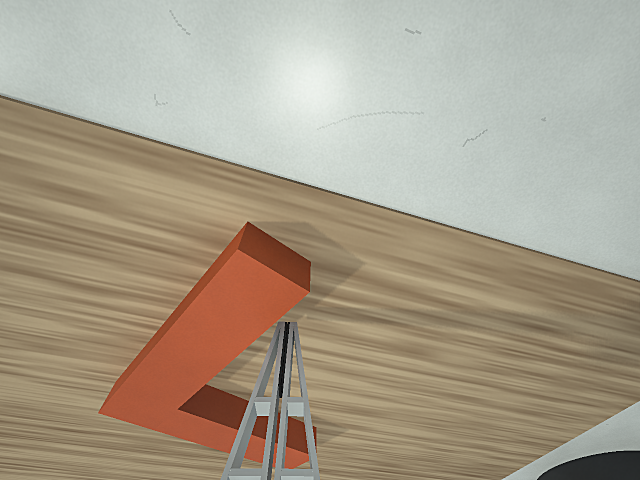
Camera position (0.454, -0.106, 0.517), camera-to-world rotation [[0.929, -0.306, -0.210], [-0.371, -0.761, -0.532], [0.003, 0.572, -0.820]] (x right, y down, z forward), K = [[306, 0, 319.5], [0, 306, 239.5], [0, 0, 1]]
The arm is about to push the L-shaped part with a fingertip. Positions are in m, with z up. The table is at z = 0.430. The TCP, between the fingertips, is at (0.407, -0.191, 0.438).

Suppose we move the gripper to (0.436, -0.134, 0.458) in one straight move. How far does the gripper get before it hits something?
About 0.009 m

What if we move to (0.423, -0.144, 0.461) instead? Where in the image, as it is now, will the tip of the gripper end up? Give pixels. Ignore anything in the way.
(257, 267)

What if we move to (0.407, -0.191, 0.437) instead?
(288, 325)
